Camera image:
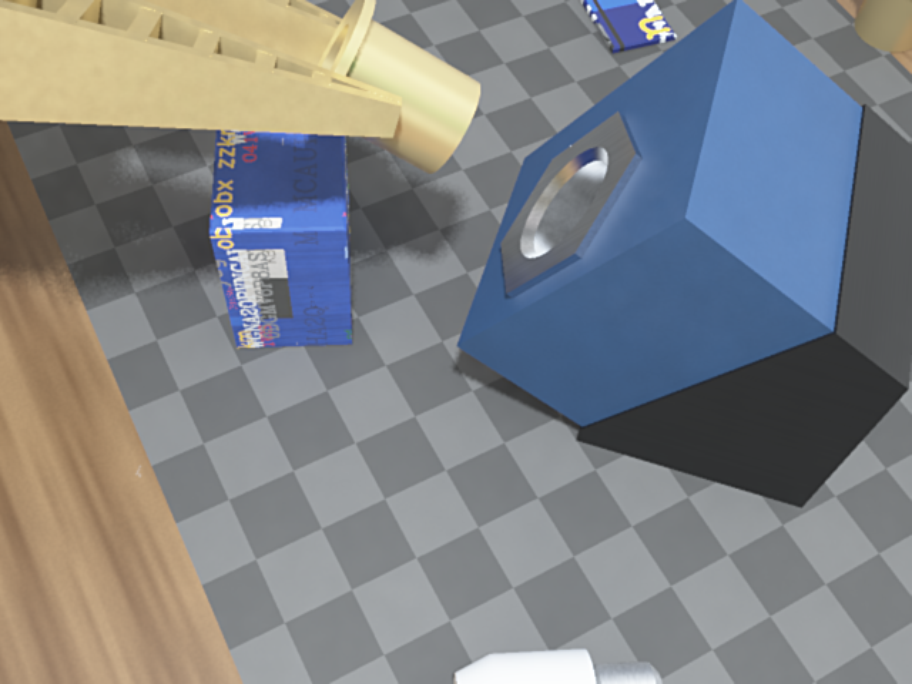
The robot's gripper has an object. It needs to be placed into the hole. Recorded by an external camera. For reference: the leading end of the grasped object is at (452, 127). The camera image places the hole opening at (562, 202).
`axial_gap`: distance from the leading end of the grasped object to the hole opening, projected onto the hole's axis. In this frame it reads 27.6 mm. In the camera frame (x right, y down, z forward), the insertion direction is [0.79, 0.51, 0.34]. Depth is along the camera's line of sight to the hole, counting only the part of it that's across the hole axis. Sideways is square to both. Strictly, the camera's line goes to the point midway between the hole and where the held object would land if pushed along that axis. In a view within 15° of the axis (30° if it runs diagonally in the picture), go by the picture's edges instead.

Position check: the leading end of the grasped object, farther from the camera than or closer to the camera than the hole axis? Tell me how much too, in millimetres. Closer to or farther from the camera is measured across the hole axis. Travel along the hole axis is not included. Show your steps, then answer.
Leading end at (452, 127), hole at (562, 202)
Gap along the axis ≈ 27.6 mm
Pushed straight in, it lands at (558, 205)
Its miss has a component of 1.0 px farther from the camera
Scale that way ≈ 1.72 px/mm
Offset = 1.0 / 1.72 = 0.6 mm
=> Farther, 0.6 mm
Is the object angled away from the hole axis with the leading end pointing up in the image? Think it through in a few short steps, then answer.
Leading end at (452, 127)
20 mm back along its center line: (363, 77)
If it were straight, that would be at (368, 66)
The difference has a component of 11.9 px down in the image
At about 5.35 px/mm, that's 11.9 / 5.35 = 2.2 mm
Its rear end leans asin(2.2 / 20) = 6° that way, so its leading end points up in the image
=> Yes
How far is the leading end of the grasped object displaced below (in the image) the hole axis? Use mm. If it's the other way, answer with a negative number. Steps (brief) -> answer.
Leading end at (452, 127), hole at (562, 202)
Gap along the axis ≈ 27.6 mm
Pushed straight in, it lands at (558, 205)
Its miss has a component of 5.0 px down in the image
Scale that way ≈ 4.94 px/mm
Offset = 5.0 / 4.94 = 1.0 mm
=> 1.0
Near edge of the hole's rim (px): (579, 214)
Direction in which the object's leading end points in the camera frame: [0.85, 0.41, 0.34]
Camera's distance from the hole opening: 21.3 cm
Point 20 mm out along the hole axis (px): (486, 146)
